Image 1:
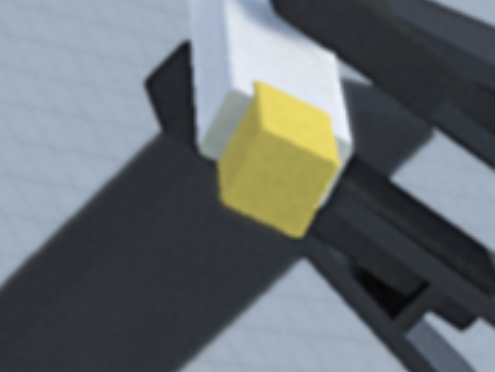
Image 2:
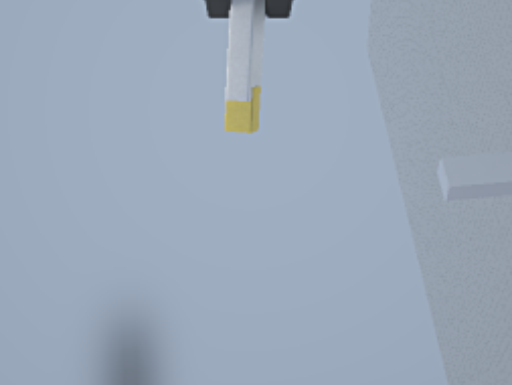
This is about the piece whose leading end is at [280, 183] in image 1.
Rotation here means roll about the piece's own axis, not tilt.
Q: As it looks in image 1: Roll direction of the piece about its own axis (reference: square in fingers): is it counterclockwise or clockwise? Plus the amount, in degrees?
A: counterclockwise, 15.7°
